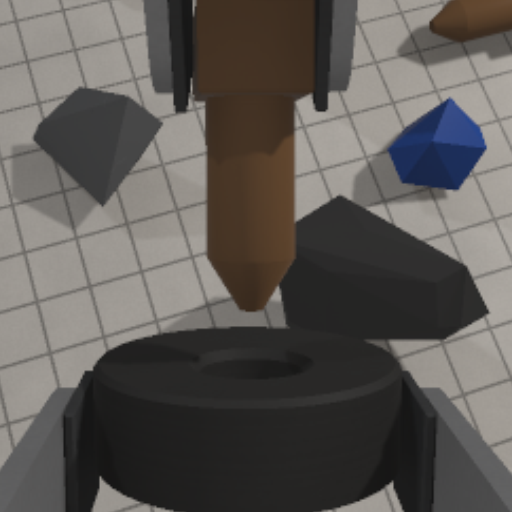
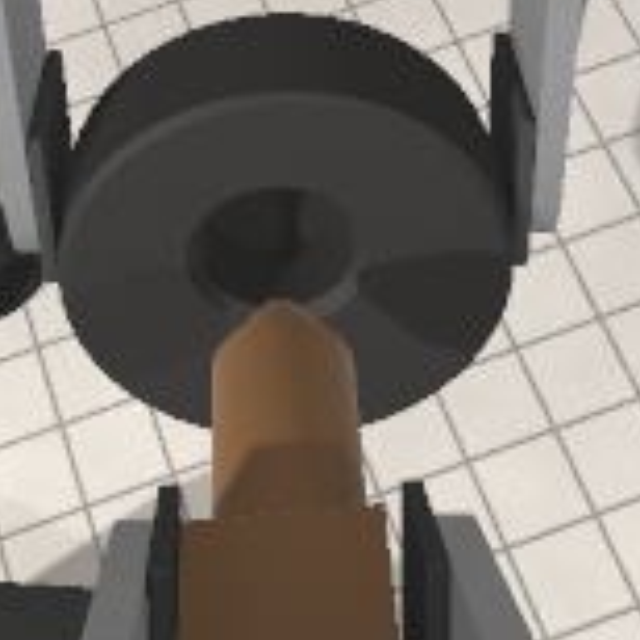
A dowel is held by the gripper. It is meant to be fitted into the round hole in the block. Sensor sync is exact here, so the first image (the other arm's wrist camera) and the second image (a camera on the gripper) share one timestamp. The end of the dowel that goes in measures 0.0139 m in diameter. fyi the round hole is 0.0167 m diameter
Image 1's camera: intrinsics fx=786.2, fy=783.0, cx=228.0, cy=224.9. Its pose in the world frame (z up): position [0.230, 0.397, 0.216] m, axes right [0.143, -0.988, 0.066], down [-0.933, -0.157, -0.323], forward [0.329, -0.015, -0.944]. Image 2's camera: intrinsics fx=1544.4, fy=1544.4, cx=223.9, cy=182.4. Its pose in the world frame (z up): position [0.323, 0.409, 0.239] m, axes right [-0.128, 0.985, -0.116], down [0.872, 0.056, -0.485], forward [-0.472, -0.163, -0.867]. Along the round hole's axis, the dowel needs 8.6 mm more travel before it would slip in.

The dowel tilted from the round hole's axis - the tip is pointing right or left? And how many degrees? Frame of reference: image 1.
0.0°

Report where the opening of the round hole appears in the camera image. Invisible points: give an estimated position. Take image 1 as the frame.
[251, 362]

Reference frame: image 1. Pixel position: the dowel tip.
[251, 309]

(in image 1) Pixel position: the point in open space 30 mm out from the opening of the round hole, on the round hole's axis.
[250, 173]

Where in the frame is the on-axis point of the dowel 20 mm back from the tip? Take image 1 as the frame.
[250, 183]

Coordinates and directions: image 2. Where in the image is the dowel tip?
[280, 312]

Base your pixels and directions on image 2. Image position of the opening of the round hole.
[278, 258]

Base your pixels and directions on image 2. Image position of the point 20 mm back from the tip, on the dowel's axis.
[287, 458]

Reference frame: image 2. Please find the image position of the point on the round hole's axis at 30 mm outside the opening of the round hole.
[287, 470]

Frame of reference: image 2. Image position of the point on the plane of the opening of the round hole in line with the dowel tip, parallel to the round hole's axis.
[278, 258]

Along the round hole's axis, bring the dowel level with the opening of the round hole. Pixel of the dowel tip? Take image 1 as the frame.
[251, 362]
